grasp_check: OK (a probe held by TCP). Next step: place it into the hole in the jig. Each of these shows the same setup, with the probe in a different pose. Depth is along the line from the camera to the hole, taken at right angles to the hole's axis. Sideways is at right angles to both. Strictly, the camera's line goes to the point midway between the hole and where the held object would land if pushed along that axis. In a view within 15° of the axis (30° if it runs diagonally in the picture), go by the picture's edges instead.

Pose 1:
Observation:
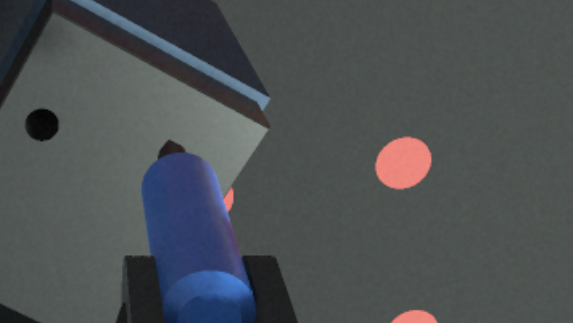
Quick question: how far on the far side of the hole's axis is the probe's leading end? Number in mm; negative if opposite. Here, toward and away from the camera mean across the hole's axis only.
-4

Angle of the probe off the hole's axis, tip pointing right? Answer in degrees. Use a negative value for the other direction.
+1
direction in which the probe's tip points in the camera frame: [0.02, -0.45, 0.89]

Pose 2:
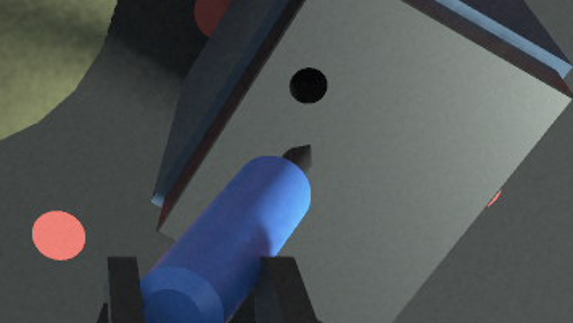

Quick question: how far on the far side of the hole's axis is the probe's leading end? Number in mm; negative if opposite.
+4

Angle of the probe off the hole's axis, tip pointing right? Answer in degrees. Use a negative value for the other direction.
+16
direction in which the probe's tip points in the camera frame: [0.45, -0.42, 0.79]

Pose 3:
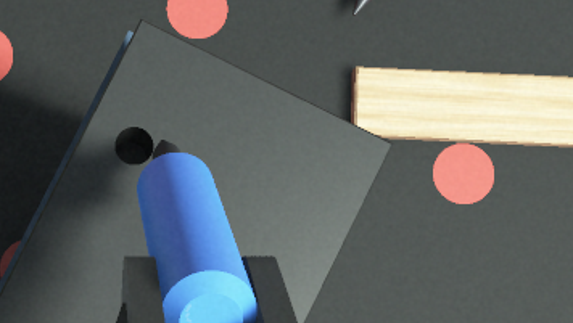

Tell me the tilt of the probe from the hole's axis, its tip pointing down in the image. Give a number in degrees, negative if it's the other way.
-31

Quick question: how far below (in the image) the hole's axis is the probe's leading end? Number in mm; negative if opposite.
0

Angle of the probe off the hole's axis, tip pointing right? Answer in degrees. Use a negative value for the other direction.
0
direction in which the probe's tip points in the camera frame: [0.00, -0.45, 0.89]

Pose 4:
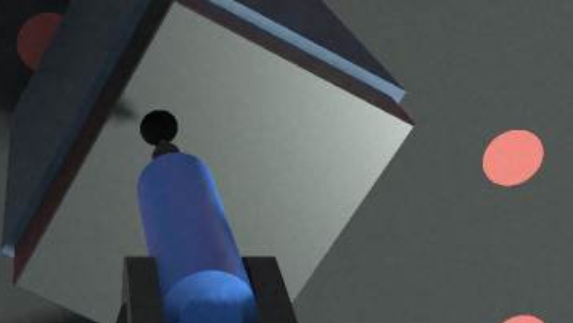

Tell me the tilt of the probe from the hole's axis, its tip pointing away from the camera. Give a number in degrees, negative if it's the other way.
0

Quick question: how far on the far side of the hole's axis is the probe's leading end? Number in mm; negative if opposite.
0

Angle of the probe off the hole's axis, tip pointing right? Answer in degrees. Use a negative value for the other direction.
0
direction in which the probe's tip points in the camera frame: [0.00, -0.45, 0.89]

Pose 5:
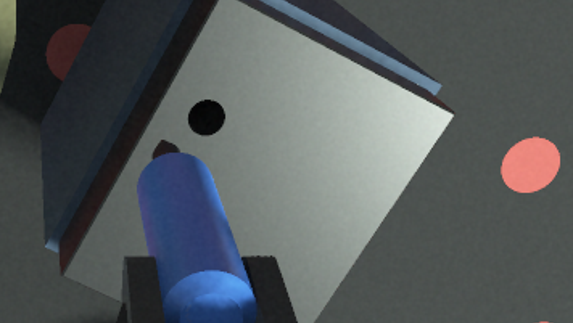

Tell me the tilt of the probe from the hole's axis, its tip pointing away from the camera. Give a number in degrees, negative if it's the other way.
-2

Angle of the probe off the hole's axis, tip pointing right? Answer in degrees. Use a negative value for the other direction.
+2
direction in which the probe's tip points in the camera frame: [0.00, -0.45, 0.89]

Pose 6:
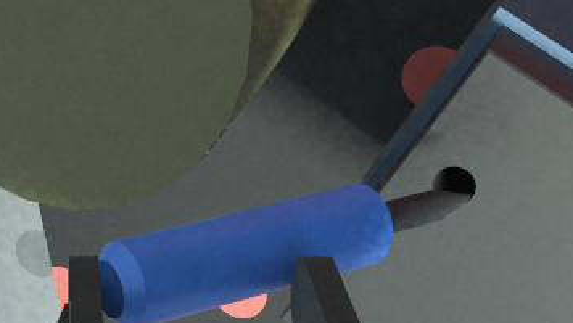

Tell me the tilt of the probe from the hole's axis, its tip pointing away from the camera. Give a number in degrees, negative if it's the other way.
-10

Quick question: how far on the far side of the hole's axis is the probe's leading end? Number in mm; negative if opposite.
-4

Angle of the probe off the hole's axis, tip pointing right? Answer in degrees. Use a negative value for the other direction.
+34
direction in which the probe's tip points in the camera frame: [0.88, -0.22, 0.42]

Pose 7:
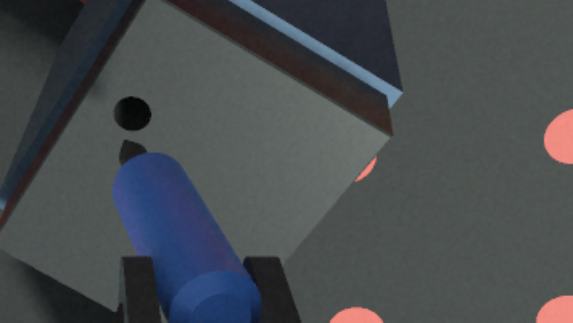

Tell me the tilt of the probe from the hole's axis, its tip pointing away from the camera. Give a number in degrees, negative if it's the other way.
+11

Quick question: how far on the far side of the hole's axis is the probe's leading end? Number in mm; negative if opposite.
0

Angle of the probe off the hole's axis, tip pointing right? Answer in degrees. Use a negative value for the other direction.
-15
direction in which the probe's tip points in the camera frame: [-0.12, -0.45, 0.88]

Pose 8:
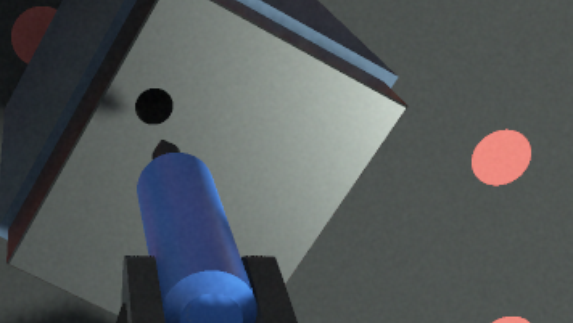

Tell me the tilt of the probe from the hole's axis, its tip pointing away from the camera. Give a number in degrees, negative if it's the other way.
-1

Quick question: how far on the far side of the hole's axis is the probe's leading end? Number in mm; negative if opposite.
+3

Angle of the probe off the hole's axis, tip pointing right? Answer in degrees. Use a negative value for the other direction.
+1
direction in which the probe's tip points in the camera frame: [0.00, -0.45, 0.89]
